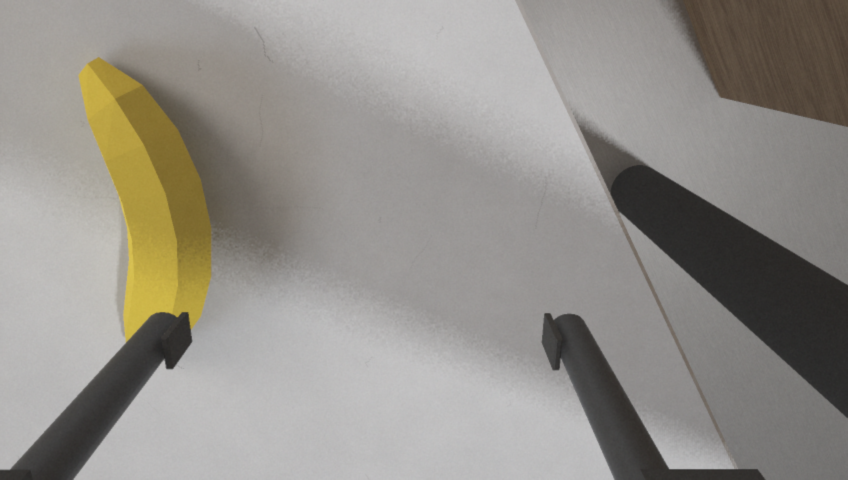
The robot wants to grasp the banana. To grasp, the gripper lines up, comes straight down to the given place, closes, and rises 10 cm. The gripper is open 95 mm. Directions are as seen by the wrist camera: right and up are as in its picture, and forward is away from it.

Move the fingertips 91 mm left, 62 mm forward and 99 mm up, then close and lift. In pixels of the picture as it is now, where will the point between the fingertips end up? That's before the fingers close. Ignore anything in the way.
(140, 37)

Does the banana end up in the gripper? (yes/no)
no
